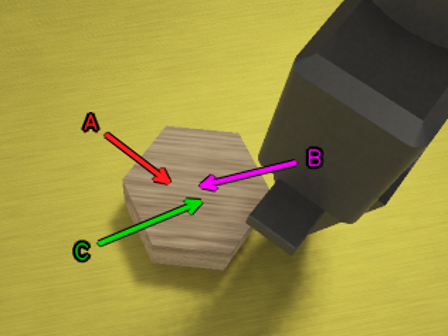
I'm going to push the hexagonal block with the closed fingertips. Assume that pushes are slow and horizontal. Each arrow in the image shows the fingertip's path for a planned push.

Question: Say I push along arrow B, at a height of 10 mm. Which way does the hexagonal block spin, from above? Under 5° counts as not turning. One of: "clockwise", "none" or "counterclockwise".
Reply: counterclockwise
